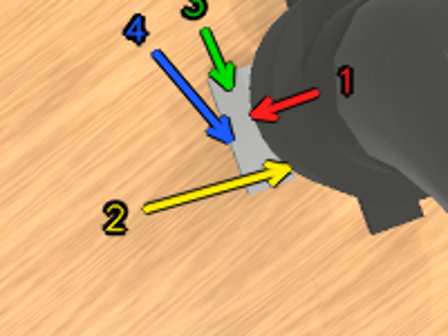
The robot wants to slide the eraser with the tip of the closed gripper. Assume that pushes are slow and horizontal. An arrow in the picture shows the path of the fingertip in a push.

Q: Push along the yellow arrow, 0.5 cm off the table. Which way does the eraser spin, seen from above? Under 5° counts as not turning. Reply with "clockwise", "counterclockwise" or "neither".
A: counterclockwise
